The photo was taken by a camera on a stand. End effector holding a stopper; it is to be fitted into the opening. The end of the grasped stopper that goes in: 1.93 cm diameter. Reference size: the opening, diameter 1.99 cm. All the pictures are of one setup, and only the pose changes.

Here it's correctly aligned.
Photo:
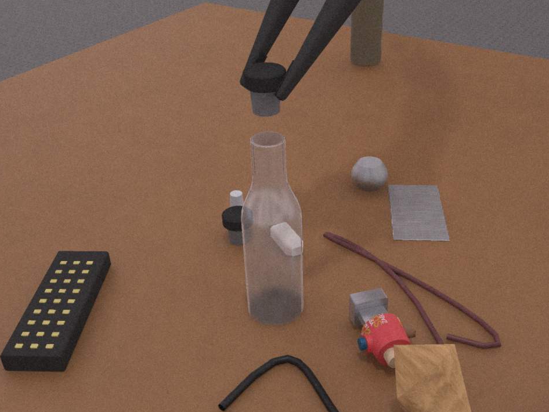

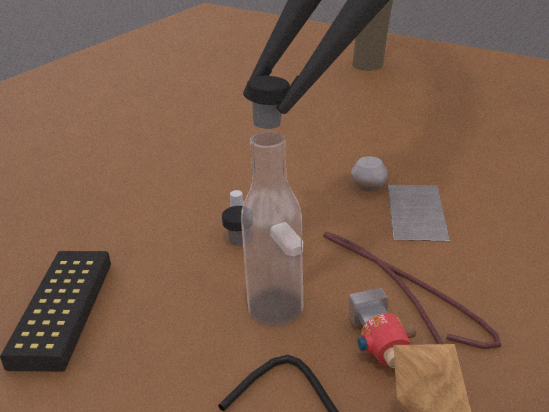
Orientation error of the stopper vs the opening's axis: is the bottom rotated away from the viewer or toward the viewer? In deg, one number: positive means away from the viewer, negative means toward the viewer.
-3
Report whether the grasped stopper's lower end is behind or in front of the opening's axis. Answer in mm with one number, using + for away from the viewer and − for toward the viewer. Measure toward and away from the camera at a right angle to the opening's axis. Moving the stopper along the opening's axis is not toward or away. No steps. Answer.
0.0
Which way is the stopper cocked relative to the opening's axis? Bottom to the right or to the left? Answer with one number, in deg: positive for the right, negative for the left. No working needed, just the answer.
-5
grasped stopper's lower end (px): [266, 123]

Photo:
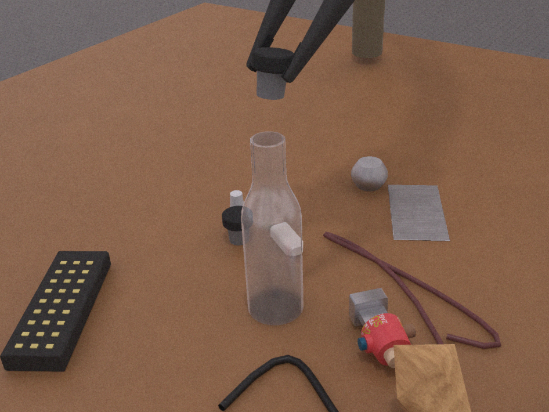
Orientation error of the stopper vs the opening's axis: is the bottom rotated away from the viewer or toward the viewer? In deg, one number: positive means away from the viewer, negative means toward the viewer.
-7
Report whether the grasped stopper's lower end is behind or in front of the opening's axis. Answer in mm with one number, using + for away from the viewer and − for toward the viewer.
2.5
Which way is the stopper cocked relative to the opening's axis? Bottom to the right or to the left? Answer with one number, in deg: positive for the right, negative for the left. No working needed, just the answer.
-7
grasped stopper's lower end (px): [270, 95]

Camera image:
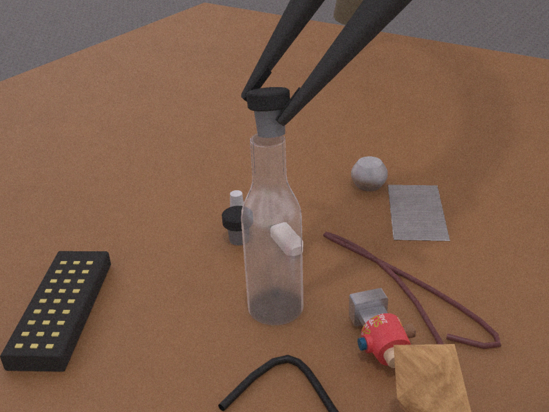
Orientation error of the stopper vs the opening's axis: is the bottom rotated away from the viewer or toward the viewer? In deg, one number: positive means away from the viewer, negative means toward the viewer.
-13
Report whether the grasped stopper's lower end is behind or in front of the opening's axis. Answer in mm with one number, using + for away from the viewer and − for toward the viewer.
-11.5
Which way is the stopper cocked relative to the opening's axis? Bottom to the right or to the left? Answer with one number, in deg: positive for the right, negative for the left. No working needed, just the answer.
2
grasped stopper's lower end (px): [271, 134]

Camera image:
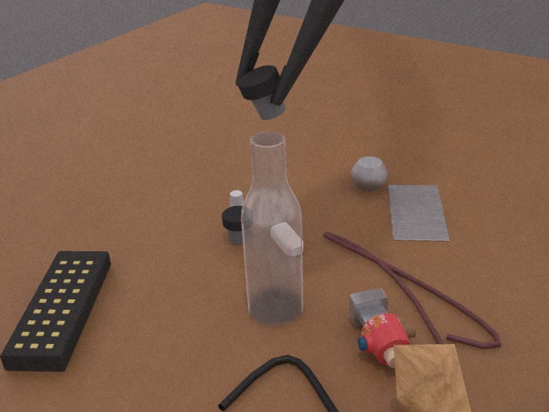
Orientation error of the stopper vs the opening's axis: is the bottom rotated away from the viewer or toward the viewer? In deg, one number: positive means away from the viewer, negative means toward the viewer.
0
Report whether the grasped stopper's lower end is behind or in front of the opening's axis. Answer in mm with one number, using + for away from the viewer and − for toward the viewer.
6.7
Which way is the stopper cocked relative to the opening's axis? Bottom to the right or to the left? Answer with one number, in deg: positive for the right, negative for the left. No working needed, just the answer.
20
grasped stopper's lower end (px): [273, 112]

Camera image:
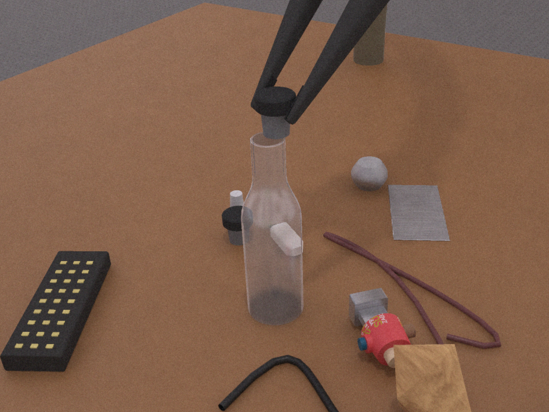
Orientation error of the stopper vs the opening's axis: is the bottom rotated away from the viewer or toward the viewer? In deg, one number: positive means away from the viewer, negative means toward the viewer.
-1
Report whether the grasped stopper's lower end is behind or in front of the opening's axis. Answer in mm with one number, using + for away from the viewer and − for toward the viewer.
4.5
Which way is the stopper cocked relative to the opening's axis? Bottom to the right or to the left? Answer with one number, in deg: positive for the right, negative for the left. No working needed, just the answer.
0
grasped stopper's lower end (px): [276, 133]

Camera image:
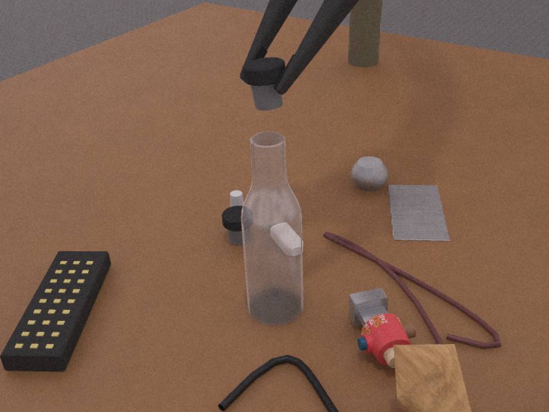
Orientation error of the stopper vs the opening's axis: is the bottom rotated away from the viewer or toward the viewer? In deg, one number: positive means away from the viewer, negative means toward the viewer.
-5
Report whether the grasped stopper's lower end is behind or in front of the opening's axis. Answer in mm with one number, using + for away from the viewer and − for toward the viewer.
2.0
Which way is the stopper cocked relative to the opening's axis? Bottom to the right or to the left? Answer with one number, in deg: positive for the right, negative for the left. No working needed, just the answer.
5
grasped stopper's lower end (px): [269, 105]
